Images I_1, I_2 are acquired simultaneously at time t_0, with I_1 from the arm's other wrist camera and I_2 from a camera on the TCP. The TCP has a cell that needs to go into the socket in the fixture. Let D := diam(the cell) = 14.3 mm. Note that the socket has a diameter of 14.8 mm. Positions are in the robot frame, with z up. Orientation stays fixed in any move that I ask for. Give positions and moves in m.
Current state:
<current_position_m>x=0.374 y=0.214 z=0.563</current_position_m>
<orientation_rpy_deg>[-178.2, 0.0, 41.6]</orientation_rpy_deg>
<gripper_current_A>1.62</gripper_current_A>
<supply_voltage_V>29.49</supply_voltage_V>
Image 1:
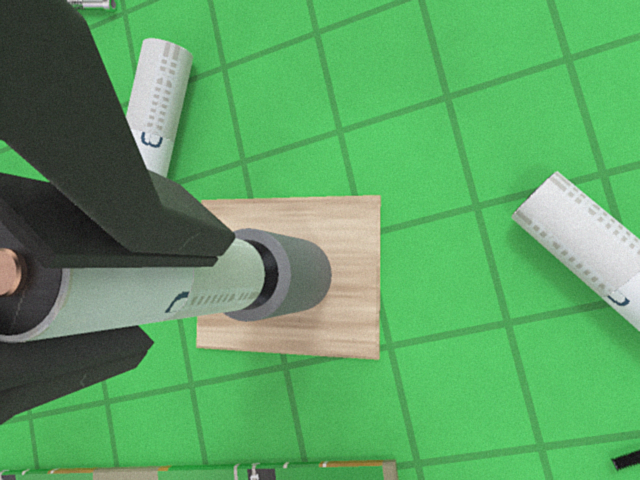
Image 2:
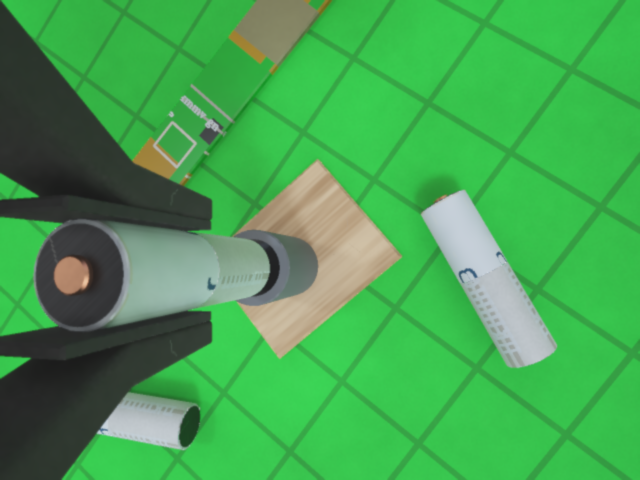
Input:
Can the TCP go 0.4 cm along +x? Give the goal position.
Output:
x=0.378 y=0.214 z=0.563
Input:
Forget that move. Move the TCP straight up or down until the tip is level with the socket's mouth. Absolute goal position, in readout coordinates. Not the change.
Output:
x=0.374 y=0.214 z=0.556
